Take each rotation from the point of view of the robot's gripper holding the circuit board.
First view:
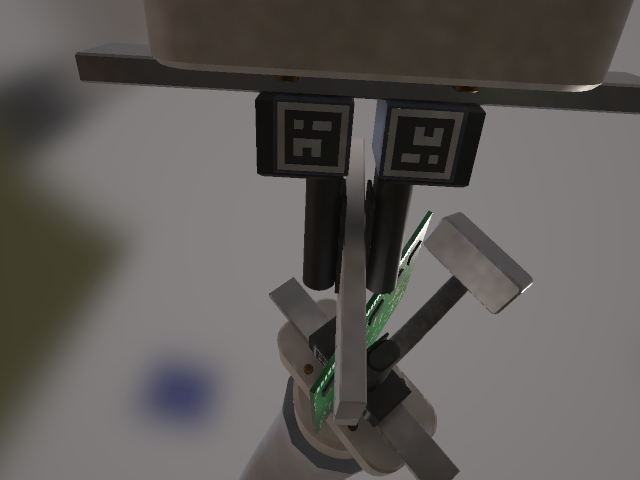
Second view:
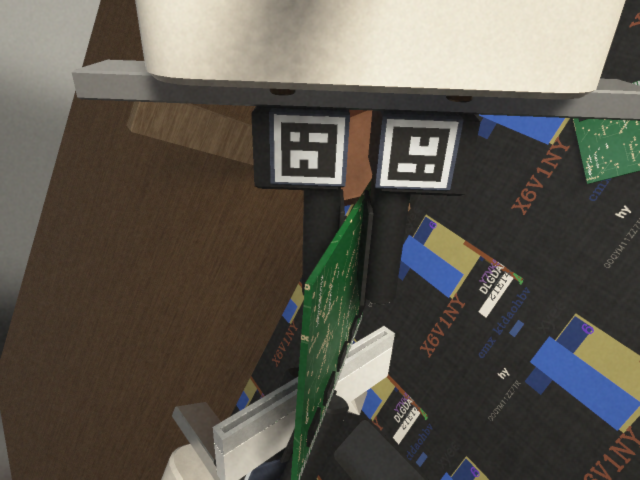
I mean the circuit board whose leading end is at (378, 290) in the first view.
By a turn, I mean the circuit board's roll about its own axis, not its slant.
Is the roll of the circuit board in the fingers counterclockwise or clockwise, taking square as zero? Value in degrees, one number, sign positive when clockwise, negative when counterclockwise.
17

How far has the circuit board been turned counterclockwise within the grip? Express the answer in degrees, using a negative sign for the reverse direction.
-17

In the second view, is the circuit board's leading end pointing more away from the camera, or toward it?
away
